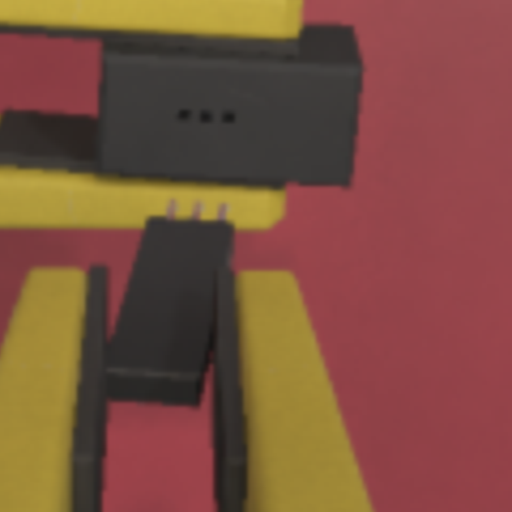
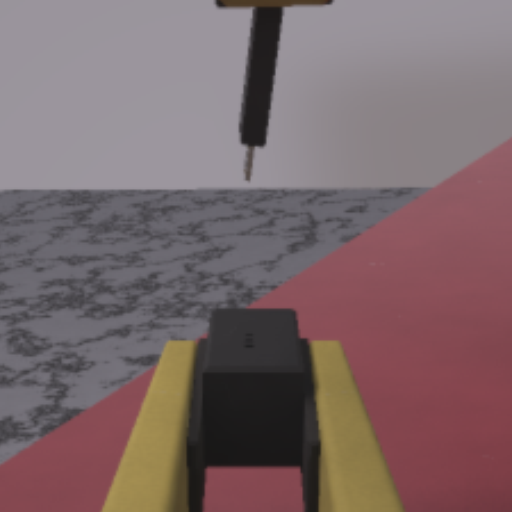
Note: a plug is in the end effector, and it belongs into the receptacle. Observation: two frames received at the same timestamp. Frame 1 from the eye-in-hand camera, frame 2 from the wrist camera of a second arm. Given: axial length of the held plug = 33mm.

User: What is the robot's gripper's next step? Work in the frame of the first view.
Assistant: Swing the plug's rear end 8 degrees to the right and 6 degrees nearer to the camera, pivoting on its tip. Turn it 3 degrees clockwise, as seen from its rear end. Move the plug 1 mm to the right. Then slide it straight in.
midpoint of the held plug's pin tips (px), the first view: (198, 204)
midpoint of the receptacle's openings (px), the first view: (206, 117)
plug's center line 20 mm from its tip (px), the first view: (171, 311)
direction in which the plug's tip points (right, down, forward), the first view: [0.14, -0.52, 0.84]
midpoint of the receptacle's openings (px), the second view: (249, 340)
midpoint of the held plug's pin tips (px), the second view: (246, 174)
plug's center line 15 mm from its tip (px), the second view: (259, 72)
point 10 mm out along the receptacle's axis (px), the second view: (249, 278)
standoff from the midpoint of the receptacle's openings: 26 mm
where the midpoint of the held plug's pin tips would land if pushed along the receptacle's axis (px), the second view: (247, 342)
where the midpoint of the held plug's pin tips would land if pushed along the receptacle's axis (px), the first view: (195, 114)
